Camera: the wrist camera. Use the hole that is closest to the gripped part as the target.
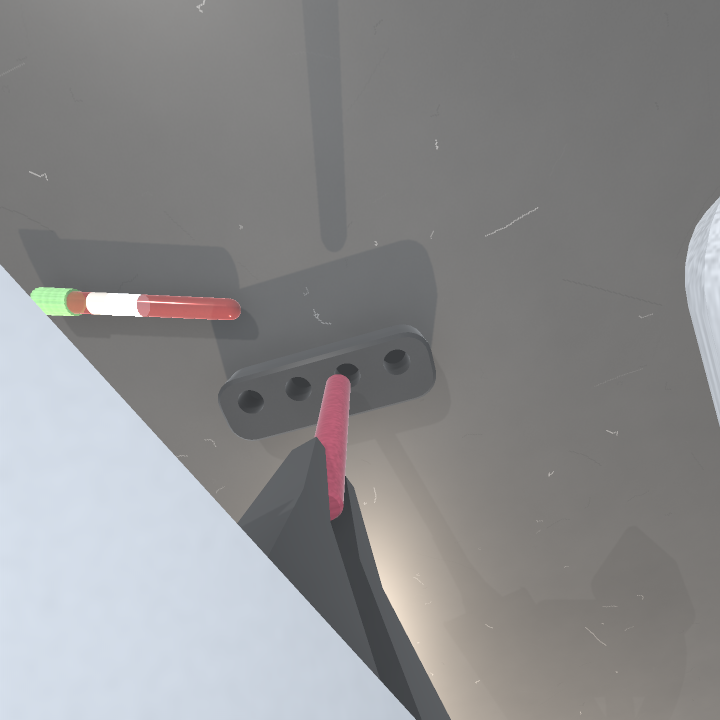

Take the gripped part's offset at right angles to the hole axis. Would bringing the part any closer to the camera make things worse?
No
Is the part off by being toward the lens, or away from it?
Away from the lens, 1 mm.
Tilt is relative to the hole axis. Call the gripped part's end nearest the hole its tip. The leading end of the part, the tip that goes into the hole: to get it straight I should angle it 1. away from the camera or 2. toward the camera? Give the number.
1
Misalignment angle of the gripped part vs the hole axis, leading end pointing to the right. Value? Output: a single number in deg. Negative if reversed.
1
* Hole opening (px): (347, 375)
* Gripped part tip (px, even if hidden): (338, 384)
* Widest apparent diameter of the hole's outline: 27 px
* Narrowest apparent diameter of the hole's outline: 25 px
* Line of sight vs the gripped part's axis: 27 deg
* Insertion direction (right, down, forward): [-0.02, -0.33, 0.94]
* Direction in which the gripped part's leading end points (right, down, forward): [0.00, -0.38, 0.93]
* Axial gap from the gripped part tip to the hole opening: 0.8 cm
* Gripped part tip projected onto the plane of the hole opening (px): (339, 377)
